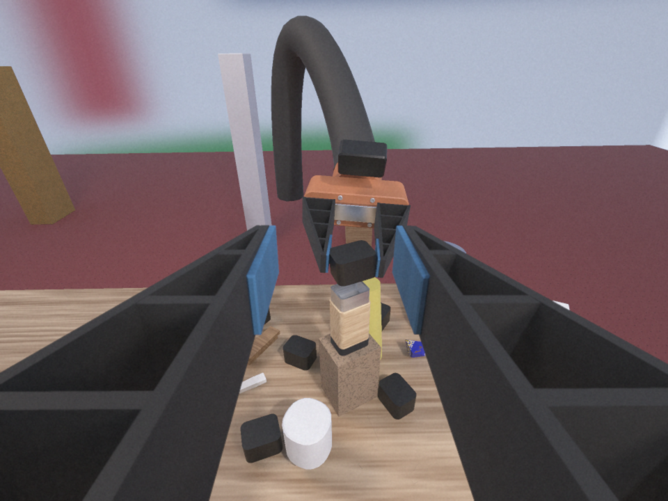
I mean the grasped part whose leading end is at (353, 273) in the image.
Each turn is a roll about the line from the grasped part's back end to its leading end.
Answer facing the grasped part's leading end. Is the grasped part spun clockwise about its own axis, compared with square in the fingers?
Yes

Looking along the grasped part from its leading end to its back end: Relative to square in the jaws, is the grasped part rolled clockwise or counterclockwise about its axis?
Clockwise
